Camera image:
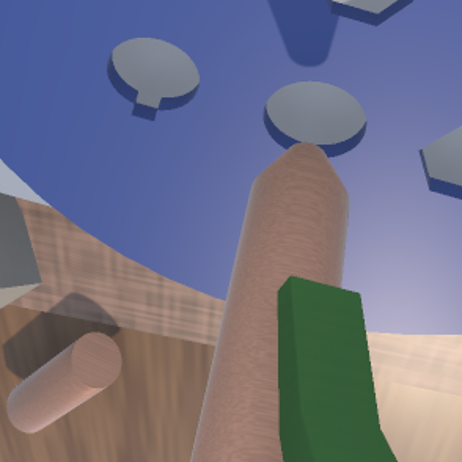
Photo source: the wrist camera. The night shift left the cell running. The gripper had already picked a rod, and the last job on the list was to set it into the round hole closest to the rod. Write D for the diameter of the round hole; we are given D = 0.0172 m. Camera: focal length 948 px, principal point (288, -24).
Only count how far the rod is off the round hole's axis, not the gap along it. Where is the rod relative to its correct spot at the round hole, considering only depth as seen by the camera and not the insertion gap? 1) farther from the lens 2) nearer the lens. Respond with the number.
1

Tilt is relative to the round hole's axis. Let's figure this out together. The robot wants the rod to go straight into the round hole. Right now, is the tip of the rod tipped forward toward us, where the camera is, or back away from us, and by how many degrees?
Back away from us, 2 degrees.

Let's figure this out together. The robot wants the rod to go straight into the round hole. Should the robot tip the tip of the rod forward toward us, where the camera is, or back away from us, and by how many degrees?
Forward toward us, 2 degrees.
